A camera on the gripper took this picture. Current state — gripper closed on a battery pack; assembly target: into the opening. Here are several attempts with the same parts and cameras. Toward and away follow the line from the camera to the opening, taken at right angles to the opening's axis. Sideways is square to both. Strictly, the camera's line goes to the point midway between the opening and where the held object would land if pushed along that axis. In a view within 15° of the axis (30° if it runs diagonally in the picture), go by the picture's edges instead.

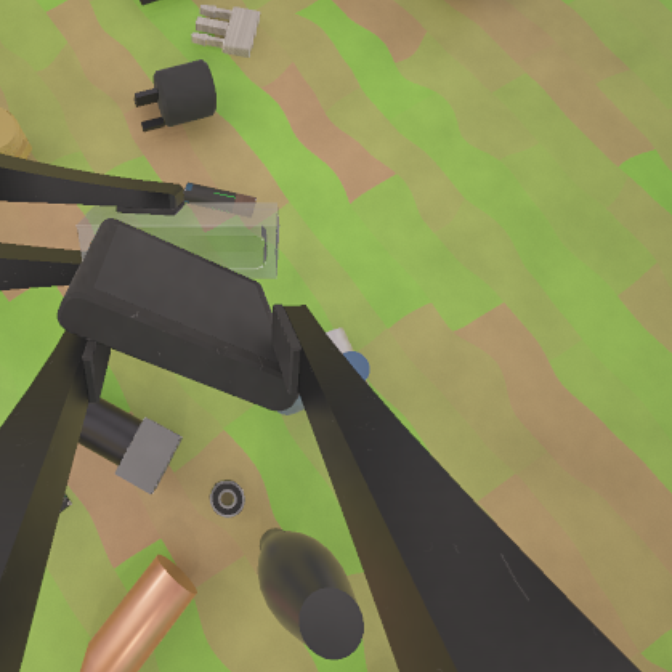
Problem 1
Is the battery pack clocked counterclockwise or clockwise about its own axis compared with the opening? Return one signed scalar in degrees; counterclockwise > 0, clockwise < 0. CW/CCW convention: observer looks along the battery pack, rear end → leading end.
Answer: -28
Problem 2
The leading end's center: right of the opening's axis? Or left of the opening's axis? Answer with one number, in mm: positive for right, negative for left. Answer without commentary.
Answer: +3
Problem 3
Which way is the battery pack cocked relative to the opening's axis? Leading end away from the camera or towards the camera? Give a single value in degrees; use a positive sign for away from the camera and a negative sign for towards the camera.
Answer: +7
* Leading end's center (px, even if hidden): [182, 263]
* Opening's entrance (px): [176, 252]

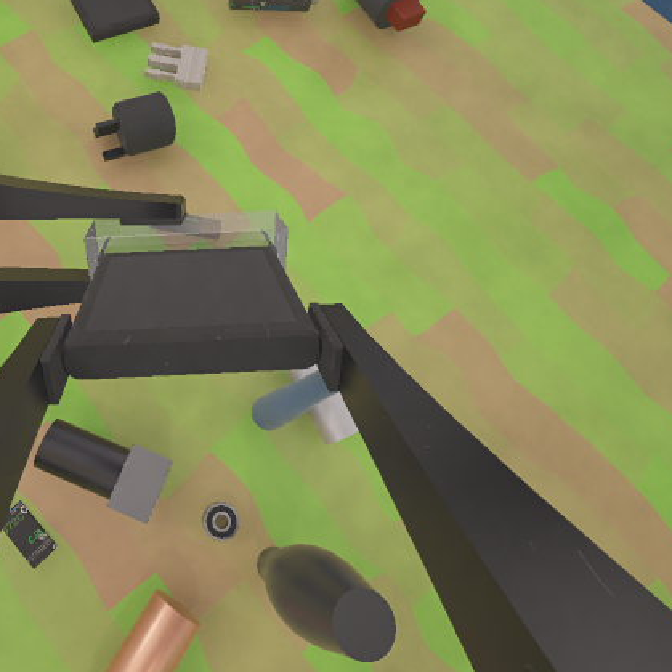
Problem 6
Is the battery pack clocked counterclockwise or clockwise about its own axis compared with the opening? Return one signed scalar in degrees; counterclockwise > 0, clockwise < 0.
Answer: 0
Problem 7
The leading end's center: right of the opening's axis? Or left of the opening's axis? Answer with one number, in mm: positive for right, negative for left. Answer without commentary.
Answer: 0
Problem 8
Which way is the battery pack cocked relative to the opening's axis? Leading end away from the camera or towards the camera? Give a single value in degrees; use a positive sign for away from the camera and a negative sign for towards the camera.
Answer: 0
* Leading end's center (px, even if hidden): [187, 263]
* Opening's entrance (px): [187, 260]

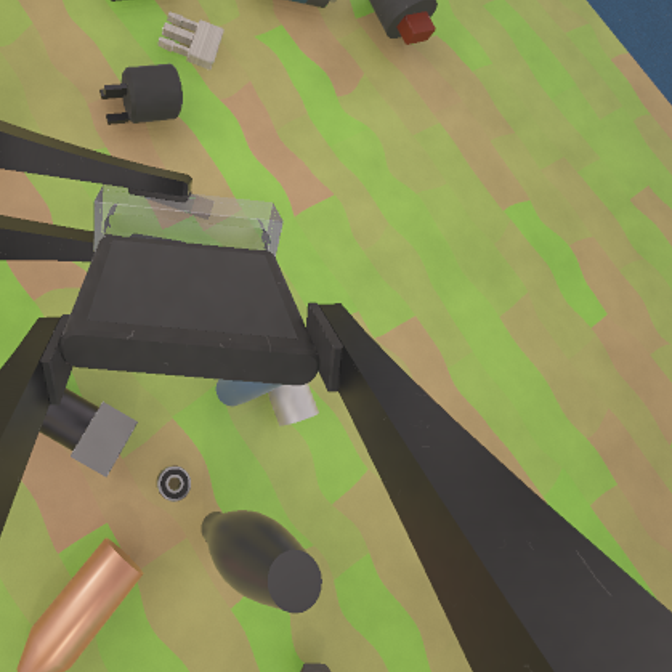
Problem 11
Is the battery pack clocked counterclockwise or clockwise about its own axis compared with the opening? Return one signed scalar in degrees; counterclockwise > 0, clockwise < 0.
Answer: 0
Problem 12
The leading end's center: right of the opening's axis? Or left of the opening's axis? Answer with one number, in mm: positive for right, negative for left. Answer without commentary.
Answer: 0
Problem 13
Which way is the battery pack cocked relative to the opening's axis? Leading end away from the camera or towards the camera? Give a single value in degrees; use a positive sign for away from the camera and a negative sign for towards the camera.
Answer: 0
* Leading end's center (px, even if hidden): [187, 256]
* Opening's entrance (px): [186, 237]

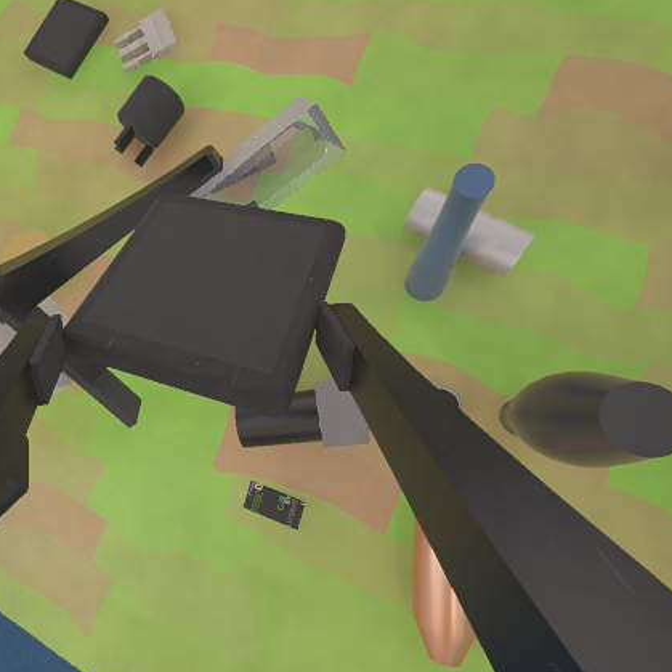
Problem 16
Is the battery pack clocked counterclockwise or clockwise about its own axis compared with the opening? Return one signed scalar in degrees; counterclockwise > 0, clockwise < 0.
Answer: -37
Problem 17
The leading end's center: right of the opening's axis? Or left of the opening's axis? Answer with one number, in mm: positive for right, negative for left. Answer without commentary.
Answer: -3
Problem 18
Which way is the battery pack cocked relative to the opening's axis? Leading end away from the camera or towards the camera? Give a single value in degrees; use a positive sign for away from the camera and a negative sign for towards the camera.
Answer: -6
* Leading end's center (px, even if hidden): [247, 217]
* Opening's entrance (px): [246, 195]

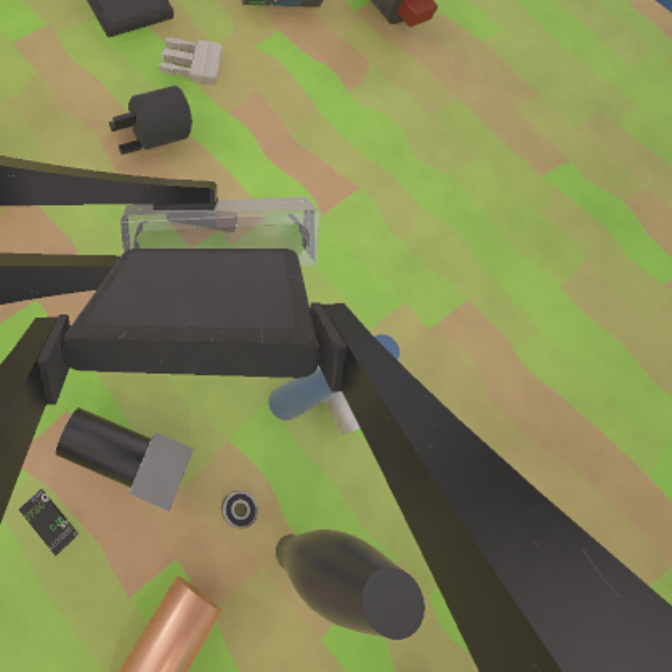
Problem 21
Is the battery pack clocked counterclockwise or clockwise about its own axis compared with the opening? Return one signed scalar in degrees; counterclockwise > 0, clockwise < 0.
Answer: 0
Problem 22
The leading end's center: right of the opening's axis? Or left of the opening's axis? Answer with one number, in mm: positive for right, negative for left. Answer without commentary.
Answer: -5
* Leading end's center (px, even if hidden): [208, 262]
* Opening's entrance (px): [220, 244]

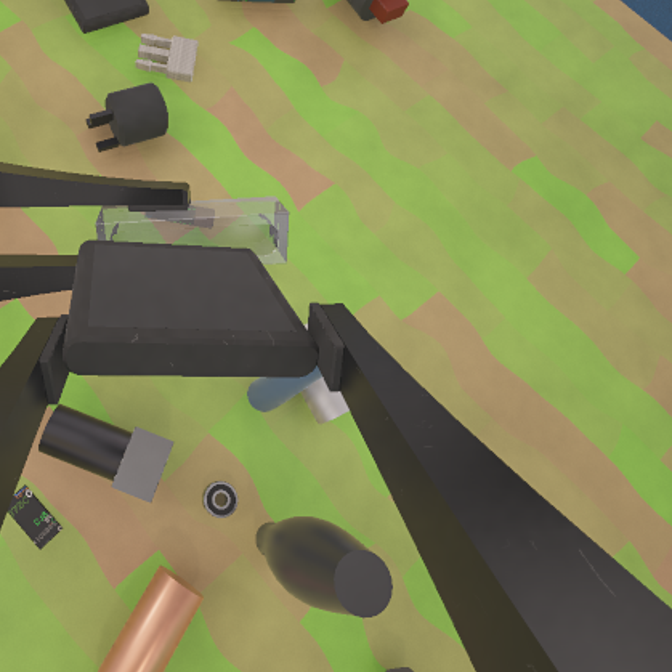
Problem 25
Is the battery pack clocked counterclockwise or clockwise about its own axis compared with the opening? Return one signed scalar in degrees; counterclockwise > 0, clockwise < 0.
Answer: -9
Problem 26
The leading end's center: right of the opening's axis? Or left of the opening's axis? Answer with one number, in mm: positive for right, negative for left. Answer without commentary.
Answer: -9
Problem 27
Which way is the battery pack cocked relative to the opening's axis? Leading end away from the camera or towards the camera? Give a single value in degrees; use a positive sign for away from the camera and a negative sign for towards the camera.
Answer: -2
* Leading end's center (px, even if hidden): [169, 257]
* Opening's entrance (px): [193, 244]
